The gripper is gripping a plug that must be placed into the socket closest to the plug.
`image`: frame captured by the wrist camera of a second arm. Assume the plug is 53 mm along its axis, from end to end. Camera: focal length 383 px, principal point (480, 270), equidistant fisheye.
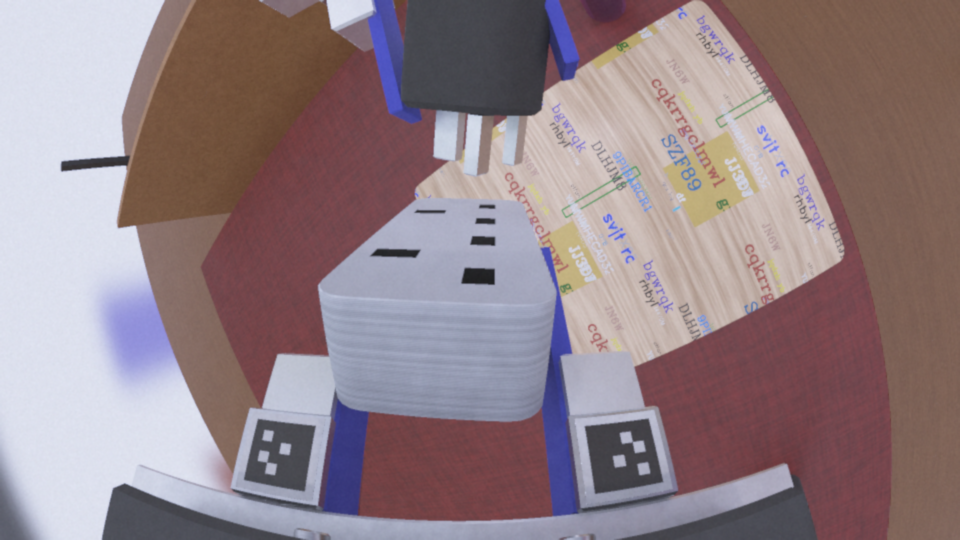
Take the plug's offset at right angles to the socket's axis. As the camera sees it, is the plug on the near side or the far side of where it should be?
the far side

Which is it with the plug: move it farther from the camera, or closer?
Move it closer to the camera, 3.3 mm.

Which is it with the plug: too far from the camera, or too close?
Too far from the camera, 3.3 mm.

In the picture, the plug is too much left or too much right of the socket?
Too much right

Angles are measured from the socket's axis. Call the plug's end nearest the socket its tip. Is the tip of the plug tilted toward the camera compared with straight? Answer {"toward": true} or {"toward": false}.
{"toward": false}

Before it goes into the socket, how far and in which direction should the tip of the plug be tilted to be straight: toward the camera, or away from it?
7° toward the camera

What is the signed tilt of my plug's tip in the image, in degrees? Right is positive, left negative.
-3°

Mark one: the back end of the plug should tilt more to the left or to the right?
left

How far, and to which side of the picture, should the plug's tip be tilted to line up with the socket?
3° to the right
